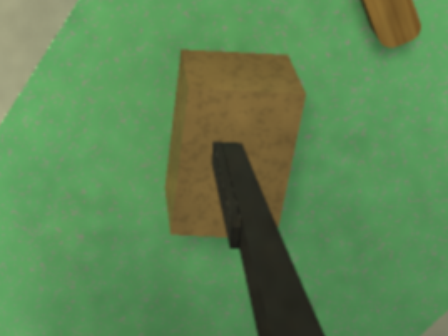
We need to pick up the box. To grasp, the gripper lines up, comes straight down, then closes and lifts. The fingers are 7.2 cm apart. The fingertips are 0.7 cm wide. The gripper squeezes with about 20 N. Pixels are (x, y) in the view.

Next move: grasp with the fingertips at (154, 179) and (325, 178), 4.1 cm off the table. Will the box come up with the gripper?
No.
